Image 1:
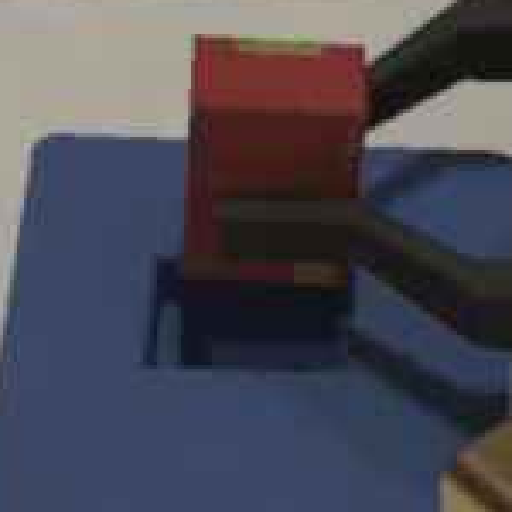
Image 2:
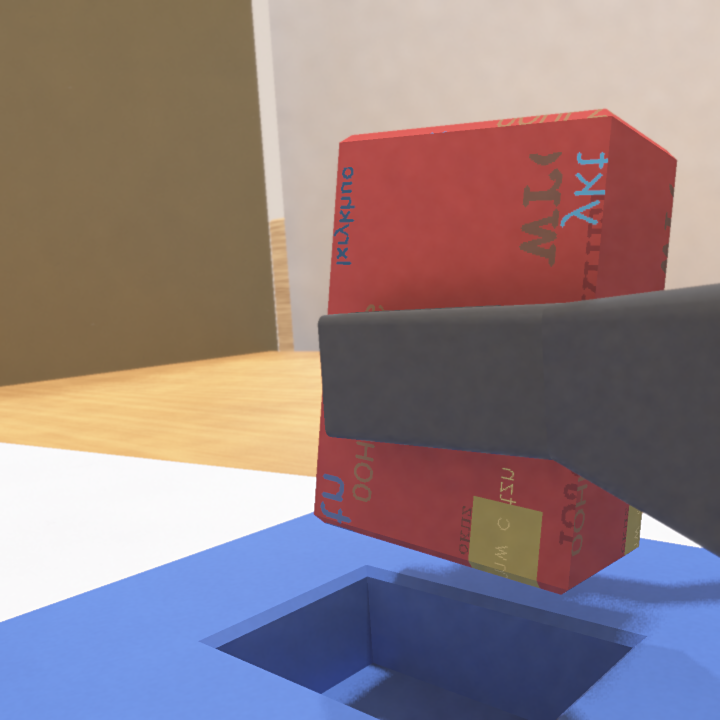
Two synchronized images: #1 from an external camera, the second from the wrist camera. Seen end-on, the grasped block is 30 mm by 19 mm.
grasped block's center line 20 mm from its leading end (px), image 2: (487, 357)
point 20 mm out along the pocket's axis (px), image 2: (402, 451)
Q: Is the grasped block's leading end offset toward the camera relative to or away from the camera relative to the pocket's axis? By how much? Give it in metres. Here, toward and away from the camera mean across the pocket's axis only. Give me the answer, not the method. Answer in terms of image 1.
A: 0.0077 m away
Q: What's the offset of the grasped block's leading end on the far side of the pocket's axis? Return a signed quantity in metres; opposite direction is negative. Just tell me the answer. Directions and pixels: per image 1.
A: 0.0077
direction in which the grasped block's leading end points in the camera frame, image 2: [-0.07, 1.00, 0.07]
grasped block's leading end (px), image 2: (472, 538)
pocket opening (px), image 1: (250, 312)
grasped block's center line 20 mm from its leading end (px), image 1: (271, 168)
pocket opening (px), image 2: (414, 638)
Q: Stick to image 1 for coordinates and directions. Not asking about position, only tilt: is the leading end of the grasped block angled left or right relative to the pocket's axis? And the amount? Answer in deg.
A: 5.9° left
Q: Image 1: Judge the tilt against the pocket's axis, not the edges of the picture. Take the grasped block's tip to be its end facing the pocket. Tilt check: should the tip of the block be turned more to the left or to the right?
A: right
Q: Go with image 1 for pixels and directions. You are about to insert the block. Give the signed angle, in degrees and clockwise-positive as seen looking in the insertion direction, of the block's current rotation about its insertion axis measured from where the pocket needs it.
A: -4.2°
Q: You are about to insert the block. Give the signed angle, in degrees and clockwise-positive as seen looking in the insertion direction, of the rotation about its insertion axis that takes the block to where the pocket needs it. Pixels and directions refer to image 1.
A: +4.2°
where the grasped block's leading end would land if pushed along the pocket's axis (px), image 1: (267, 279)
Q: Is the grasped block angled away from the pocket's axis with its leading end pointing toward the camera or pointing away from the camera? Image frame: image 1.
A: toward
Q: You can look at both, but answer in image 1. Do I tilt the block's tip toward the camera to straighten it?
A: No.
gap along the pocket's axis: 0.0089 m
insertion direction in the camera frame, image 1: [-0.09, 0.60, 0.79]
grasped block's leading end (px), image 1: (265, 248)
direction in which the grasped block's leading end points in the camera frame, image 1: [-0.17, 0.68, 0.71]
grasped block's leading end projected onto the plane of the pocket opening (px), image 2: (476, 616)
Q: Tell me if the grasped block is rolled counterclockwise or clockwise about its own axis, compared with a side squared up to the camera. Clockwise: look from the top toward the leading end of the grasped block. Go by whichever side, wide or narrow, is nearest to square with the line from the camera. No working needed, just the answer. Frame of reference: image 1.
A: counterclockwise
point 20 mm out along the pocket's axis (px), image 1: (246, 242)
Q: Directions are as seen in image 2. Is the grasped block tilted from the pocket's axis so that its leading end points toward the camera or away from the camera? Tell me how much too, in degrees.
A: 1.7° toward
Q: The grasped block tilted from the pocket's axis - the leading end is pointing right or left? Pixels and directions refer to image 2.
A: left
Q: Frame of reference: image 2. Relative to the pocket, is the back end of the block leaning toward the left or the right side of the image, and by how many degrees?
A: Toward the right side, 7.9 degrees
